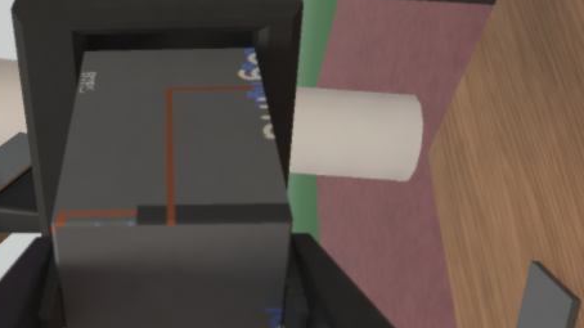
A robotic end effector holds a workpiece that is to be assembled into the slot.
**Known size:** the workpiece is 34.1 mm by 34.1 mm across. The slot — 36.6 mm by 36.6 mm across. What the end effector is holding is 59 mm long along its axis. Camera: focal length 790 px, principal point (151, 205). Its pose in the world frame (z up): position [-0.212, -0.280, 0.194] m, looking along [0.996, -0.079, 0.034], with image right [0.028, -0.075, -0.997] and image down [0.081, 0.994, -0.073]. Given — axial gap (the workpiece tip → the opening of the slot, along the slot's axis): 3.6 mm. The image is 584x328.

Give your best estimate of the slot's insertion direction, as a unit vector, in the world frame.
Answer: [0.77, -0.64, 0.06]
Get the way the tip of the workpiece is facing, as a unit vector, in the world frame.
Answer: [0.77, -0.64, 0.06]
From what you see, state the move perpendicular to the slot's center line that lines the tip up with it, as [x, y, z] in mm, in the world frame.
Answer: [0.0, 0.0, -0.2]
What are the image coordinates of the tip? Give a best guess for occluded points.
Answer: (170, 123)
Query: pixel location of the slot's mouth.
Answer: (171, 115)
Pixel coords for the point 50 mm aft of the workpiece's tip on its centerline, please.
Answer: (172, 273)
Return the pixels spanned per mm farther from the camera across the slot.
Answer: 4.1
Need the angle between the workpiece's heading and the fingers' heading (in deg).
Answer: 5°
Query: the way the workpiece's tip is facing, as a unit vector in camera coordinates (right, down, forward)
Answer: [0.01, -0.57, 0.82]
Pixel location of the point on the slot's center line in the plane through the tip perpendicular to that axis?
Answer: (171, 123)
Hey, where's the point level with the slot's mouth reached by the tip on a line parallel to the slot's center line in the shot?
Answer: (170, 115)
